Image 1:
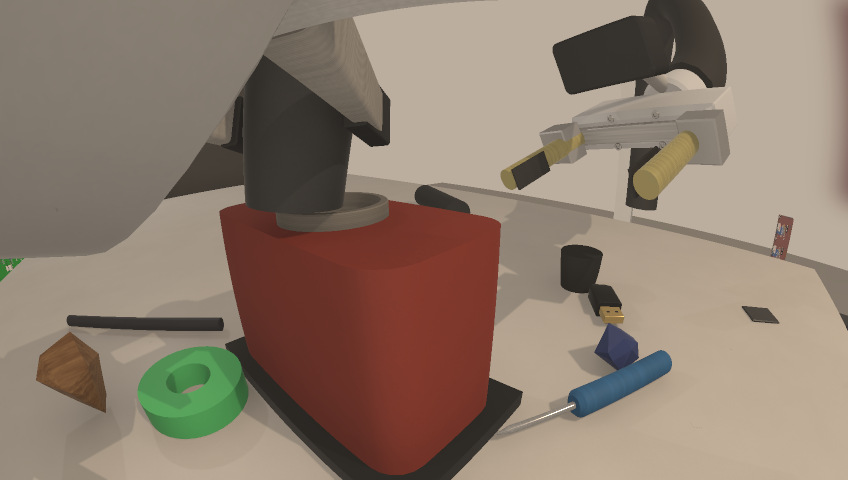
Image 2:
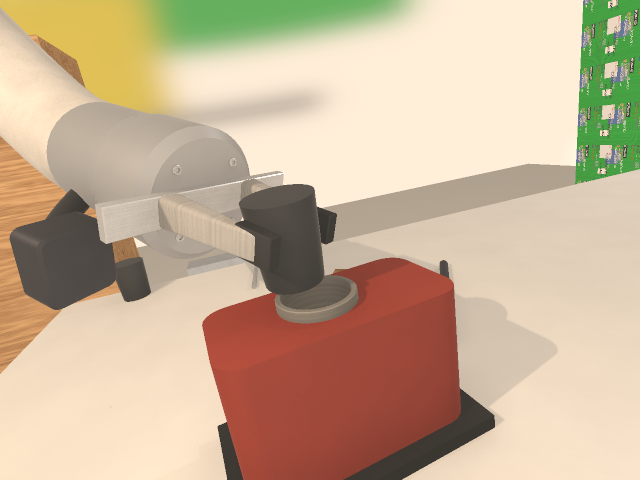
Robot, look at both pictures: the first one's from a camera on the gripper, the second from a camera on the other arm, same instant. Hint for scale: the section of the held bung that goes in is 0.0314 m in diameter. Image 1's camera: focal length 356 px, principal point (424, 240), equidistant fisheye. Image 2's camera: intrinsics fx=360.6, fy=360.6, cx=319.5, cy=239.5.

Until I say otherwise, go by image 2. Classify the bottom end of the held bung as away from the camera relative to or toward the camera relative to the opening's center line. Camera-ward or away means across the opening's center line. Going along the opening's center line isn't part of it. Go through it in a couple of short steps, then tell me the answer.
Image 2: lower end at (295, 278), opening at (315, 291)
Image 1: lower end at (294, 203), opening at (331, 201)
Let g be the gap along the axis, d the offset away from image 2's camera, and s the offset to the right in image 2
s ≈ -8.2 mm
In image 2 it looks 8.2 mm out along the axis: 0.91 g + 0.41 d + 0.01 s = 8.2
In image 1 it looks -10.9 mm across the axis (right is positive): -0.95 d - 0.3 s = -10.9
Solving: g = 2.8 mm, d = 14.1 mm
Final answer: Away
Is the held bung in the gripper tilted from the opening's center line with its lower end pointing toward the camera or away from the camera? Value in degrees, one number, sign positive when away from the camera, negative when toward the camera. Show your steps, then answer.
If it were straight, the held bung would be seen about 68° from end-on
It's seen about 62° from end-on
Its back end leans 68 - 62 = 6° toward the camera, so its lower end points away from the camera
Final answer: 6
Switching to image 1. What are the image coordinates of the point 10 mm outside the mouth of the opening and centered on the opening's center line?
(329, 171)
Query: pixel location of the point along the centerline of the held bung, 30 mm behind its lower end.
(300, 98)
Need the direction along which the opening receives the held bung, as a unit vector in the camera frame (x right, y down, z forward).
[0.01, 0.95, 0.30]
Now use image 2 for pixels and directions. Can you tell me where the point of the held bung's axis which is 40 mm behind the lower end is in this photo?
(277, 198)
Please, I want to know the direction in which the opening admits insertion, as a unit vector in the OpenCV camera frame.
[0.16, 0.95, 0.28]
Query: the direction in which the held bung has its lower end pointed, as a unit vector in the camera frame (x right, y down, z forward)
[0.16, 0.90, 0.39]
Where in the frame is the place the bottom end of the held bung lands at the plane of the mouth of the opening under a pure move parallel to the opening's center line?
(295, 283)
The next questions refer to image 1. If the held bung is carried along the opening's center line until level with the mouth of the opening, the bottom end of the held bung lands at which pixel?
(295, 212)
